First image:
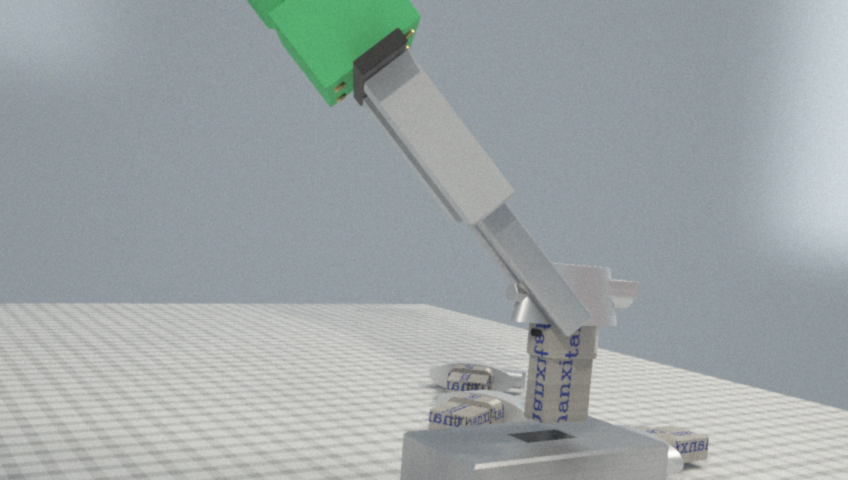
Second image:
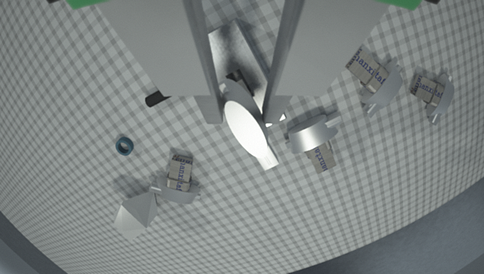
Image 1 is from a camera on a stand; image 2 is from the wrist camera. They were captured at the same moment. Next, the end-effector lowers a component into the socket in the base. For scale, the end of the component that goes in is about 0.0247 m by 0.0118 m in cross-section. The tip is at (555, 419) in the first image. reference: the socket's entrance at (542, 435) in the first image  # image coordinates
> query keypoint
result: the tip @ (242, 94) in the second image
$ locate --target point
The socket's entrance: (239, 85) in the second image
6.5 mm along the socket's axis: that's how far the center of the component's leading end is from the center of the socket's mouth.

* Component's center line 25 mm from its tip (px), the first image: (561, 359)
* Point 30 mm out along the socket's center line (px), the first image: (548, 363)
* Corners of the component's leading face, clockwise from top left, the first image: (525, 417), (567, 415), (585, 421), (543, 423)
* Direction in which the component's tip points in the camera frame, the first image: [-0.09, 1.00, 0.00]
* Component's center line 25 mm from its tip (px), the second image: (244, 105)
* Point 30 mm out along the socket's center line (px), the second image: (238, 97)
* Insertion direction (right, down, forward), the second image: [0.01, -0.48, 0.88]
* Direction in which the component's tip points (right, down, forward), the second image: [-0.03, -0.50, 0.86]
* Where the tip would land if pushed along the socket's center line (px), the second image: (243, 91)
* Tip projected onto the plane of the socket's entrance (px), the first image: (554, 434)
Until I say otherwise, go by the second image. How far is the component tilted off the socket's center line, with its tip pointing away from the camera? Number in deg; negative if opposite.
-1
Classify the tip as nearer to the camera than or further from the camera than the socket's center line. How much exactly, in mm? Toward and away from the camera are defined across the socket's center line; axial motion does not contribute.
5.6 mm further
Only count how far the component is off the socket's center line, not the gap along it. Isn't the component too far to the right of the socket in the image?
Yes
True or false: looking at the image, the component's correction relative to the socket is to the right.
False
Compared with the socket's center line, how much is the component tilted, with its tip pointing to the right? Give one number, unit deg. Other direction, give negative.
-3
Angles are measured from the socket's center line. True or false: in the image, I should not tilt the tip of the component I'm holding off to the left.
True
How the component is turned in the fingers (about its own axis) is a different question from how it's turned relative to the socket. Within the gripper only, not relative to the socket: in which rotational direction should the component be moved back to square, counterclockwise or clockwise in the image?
Clockwise
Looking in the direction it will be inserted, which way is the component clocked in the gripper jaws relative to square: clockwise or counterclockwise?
Counterclockwise
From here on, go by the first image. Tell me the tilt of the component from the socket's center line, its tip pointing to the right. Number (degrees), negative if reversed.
-1
